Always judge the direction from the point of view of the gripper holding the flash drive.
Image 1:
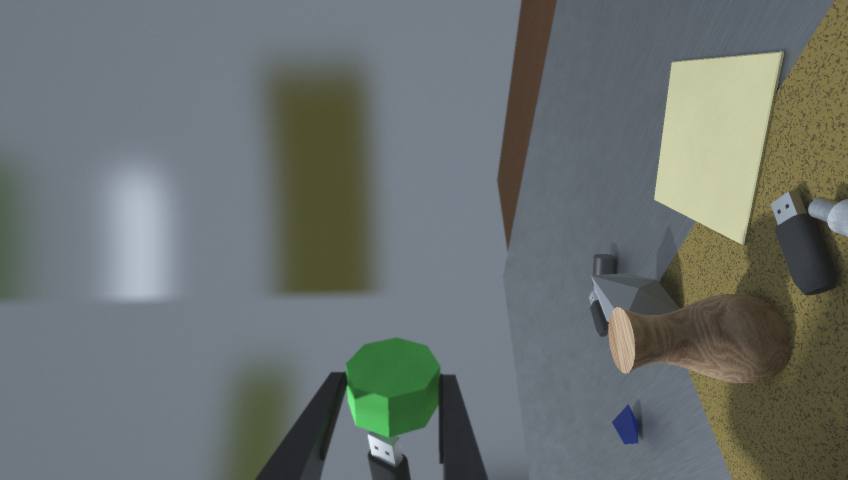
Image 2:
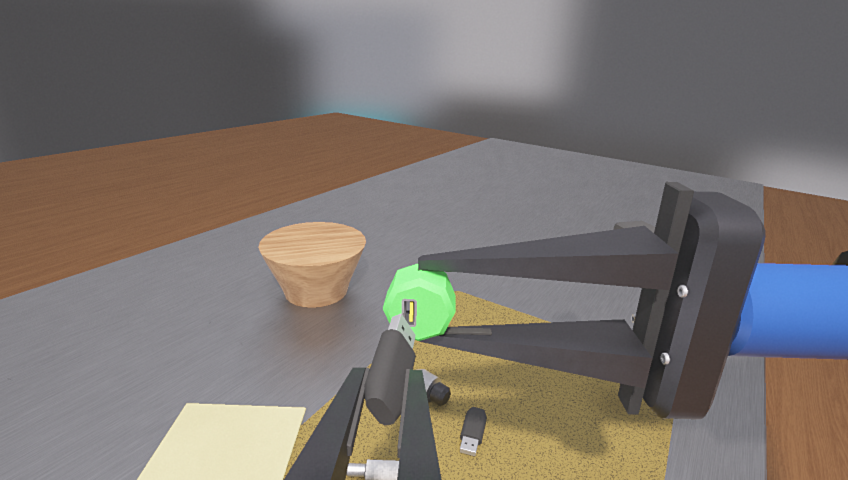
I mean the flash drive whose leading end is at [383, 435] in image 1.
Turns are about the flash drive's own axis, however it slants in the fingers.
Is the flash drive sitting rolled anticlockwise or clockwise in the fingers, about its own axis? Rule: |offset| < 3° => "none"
Anticlockwise
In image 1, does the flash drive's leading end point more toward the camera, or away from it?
Toward
